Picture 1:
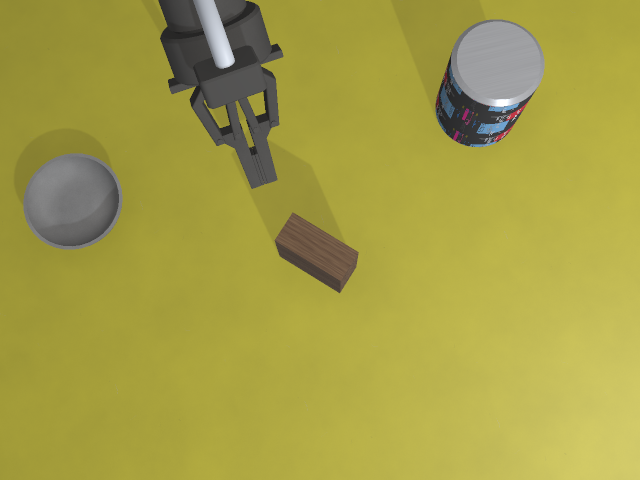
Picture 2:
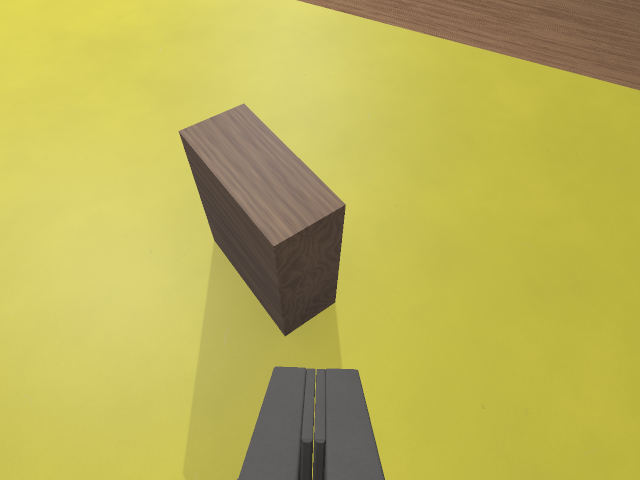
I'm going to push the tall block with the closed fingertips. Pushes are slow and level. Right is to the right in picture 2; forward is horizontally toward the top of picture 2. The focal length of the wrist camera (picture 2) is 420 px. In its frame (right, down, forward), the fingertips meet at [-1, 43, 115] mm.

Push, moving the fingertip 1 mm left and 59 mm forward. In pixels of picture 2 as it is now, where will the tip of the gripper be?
[312, 225]

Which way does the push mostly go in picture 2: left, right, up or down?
up

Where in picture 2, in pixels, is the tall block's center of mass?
[265, 226]

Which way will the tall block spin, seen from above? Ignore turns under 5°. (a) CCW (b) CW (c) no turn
a

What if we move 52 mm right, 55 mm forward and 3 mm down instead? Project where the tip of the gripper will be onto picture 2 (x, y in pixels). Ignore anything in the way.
[462, 241]

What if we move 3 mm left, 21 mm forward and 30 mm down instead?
[305, 360]
